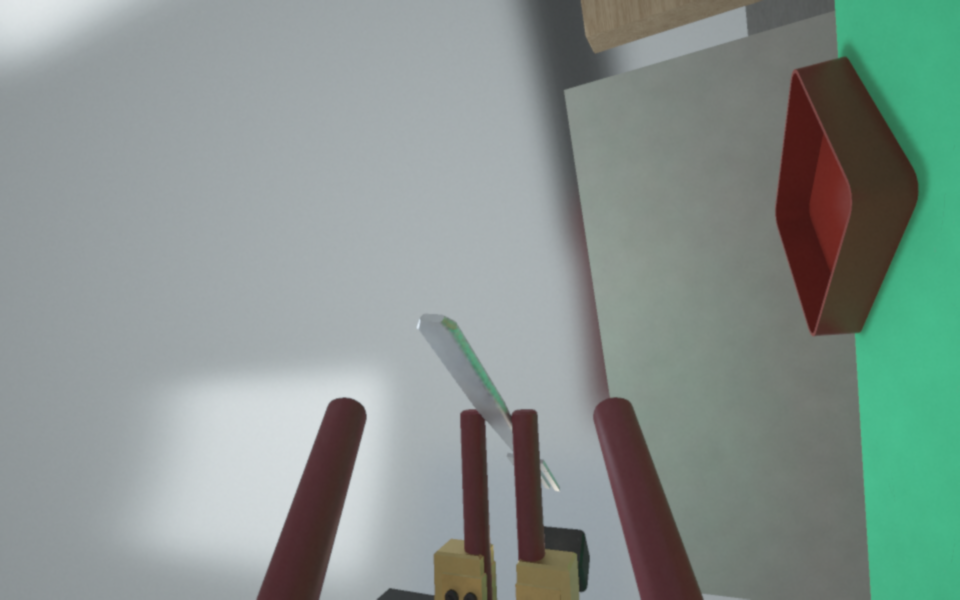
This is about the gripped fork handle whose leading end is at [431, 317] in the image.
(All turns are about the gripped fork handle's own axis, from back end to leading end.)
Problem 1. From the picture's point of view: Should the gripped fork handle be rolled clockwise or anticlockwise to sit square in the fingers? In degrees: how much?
8.5° anticlockwise
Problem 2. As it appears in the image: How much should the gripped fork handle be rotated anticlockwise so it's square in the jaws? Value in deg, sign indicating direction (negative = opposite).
8.5
